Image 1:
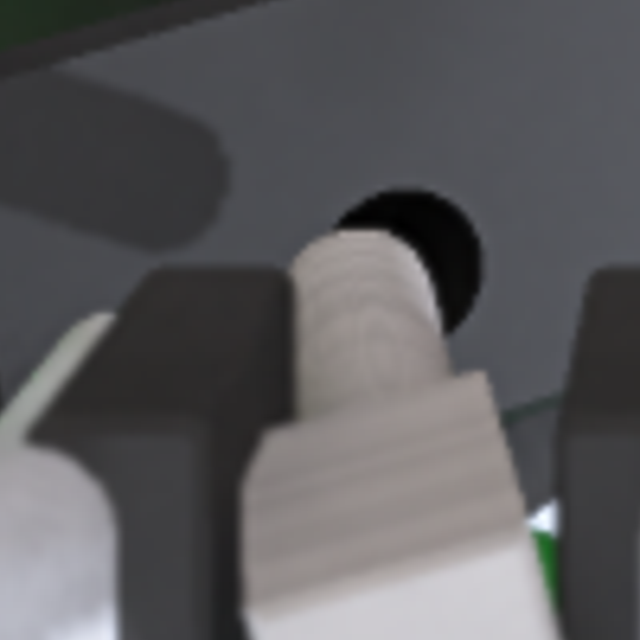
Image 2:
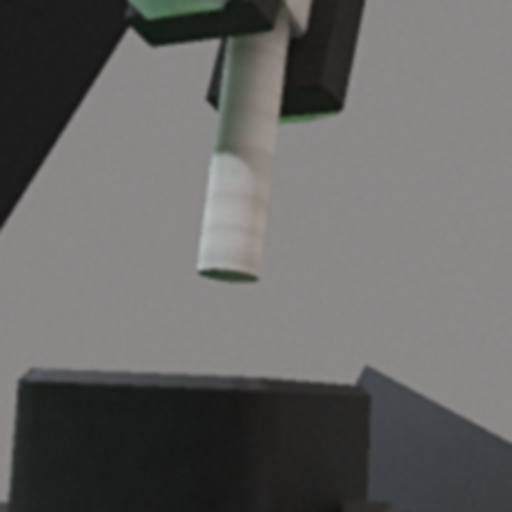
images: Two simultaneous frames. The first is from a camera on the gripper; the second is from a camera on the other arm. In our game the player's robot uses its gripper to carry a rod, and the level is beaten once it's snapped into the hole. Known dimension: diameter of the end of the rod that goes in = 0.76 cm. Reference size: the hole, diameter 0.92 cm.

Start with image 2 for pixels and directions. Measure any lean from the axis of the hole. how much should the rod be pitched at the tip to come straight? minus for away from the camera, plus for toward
-6°
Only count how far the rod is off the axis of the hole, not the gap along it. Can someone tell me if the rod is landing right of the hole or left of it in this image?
It's landing right of it.
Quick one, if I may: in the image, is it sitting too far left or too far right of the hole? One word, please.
right
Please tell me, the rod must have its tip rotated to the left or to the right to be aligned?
To the right.
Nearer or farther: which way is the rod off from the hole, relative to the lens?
Farther
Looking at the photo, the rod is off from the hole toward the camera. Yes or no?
No
